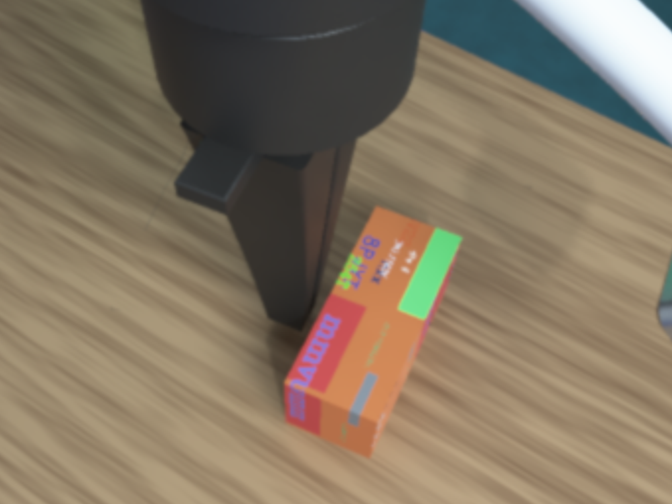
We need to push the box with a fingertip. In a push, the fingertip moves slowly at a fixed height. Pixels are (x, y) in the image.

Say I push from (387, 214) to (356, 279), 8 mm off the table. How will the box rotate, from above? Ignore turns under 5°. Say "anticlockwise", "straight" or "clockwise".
anticlockwise
